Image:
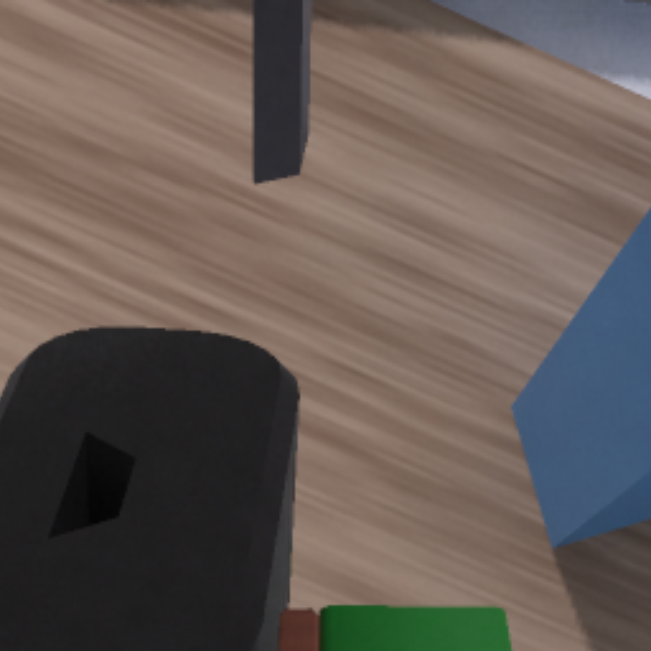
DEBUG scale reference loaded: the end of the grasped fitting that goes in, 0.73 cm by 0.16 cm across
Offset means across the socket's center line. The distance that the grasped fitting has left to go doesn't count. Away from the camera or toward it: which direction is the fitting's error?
Away from the camera.
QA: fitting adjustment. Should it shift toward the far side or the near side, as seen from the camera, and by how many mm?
Near side, 2.6 mm
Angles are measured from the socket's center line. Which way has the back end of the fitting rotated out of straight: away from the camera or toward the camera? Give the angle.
Away from the camera, 3°
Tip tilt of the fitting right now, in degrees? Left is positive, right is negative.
-2°
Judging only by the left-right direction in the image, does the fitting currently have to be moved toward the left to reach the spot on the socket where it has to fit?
Yes
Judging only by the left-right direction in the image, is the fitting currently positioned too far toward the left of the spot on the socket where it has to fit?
No
